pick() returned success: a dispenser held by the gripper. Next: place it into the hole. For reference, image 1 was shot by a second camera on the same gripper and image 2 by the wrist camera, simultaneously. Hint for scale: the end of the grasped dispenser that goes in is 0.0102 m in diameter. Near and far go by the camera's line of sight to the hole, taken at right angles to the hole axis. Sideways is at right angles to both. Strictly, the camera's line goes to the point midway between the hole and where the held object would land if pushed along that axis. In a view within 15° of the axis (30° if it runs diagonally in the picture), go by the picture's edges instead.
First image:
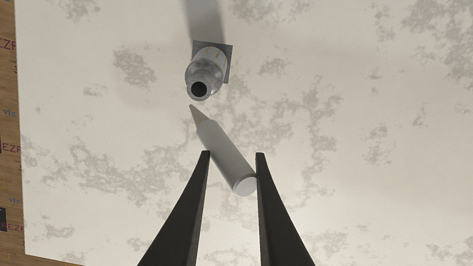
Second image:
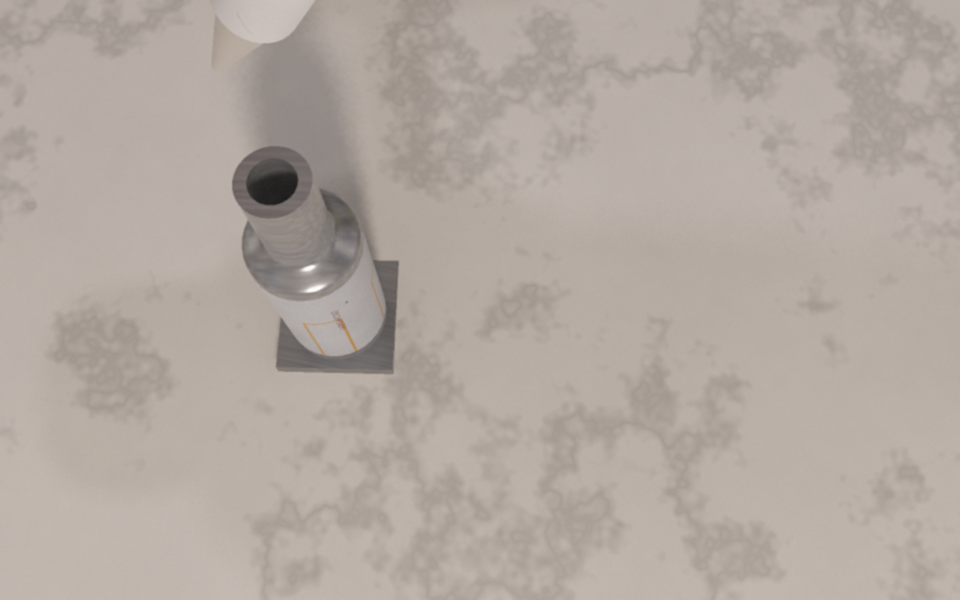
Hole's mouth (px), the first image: (198, 89)
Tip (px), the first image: (190, 105)
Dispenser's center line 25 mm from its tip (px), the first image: (206, 128)
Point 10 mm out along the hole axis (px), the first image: (197, 93)
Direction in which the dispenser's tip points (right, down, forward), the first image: [-0.42, -0.53, 0.74]
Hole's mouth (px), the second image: (272, 181)
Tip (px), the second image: (217, 66)
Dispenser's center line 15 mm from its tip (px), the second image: (238, 30)
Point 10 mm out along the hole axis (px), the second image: (260, 158)
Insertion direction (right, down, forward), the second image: [0.00, 0.32, 0.95]
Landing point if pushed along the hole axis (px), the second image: (272, 175)
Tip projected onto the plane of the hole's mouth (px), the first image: (199, 87)

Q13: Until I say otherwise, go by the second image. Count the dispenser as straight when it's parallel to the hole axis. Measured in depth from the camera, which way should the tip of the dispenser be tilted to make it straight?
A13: Toward the camera

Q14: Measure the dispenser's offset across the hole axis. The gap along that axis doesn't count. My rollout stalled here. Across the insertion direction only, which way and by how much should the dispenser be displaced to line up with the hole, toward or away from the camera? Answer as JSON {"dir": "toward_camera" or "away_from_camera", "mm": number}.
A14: {"dir": "toward_camera", "mm": 1.3}

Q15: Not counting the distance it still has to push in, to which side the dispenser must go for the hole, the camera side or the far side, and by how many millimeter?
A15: To the camera side, 1.3 mm.
